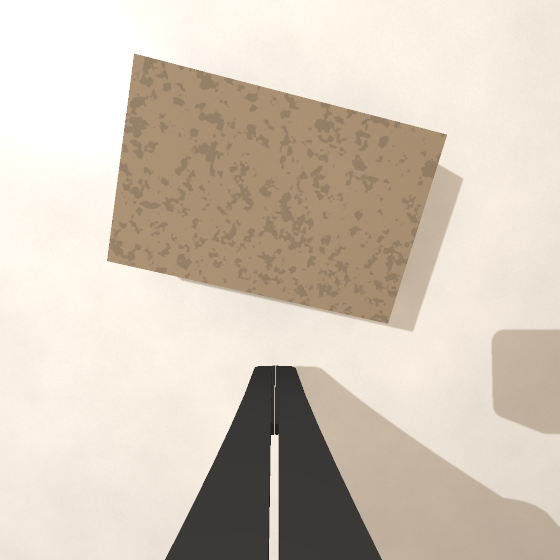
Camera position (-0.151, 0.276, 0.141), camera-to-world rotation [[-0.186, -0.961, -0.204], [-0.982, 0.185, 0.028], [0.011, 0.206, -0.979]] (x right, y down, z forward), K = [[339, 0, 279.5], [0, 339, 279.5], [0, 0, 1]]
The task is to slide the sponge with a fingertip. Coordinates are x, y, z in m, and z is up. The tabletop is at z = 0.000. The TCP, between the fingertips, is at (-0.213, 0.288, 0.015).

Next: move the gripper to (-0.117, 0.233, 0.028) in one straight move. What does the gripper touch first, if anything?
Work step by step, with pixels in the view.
Path of the gripper's tip: (275, 370) to (394, 68)
Height above the table: 0.015 m to 0.028 m
After 0.030 m, a finger hits the sponge at (322, 302).
Answer: The sponge

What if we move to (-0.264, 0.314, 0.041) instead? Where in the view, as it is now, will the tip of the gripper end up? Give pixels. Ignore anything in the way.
(230, 543)
